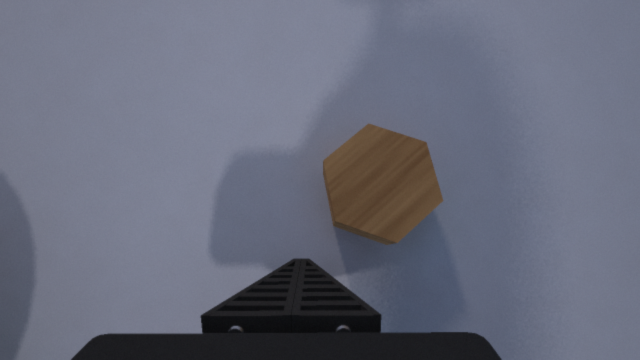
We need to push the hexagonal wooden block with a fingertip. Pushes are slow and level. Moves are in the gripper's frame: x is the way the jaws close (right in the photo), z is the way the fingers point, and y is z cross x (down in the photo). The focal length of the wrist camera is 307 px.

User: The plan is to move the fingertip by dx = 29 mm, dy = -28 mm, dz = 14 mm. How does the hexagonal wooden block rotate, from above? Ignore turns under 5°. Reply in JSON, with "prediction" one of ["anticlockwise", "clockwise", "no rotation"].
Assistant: {"prediction": "no rotation"}
